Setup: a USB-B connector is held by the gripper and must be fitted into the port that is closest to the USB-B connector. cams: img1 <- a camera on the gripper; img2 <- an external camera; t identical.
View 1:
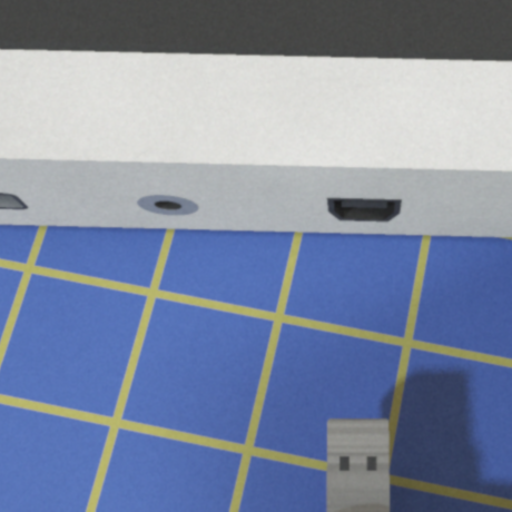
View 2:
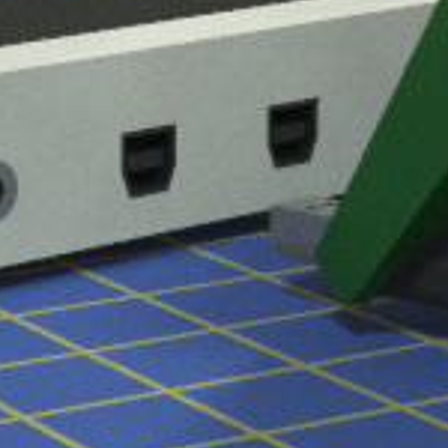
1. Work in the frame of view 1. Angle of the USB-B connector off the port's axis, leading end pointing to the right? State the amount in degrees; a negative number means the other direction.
-2
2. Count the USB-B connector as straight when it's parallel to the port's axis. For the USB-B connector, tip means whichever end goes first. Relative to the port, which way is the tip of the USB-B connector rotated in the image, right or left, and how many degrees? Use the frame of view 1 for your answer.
Left, 2 degrees
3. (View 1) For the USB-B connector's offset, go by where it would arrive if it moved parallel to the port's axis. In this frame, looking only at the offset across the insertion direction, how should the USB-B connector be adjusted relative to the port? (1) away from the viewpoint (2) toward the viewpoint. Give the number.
2
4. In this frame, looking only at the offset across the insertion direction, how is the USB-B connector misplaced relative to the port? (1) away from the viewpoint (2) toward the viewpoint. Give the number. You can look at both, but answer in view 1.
1
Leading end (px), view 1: [358, 422]
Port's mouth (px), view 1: [364, 210]
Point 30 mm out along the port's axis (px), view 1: [358, 427]
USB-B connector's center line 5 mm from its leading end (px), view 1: [358, 460]
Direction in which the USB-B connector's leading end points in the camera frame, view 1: [0.00, -0.93, 0.36]
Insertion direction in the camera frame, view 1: [0.03, -0.94, 0.34]
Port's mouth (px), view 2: [149, 161]
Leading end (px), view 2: [290, 226]
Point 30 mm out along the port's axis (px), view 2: [297, 196]
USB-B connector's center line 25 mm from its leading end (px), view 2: [432, 256]
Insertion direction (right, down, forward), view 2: [-0.61, -0.24, 0.76]
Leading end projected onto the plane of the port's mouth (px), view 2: [148, 191]
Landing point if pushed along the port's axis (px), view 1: [363, 220]
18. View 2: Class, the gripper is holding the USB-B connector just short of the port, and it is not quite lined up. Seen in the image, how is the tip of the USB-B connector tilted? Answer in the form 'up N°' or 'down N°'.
down 2°
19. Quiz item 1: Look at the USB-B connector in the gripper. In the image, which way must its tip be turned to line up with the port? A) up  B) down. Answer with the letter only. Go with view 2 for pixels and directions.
A
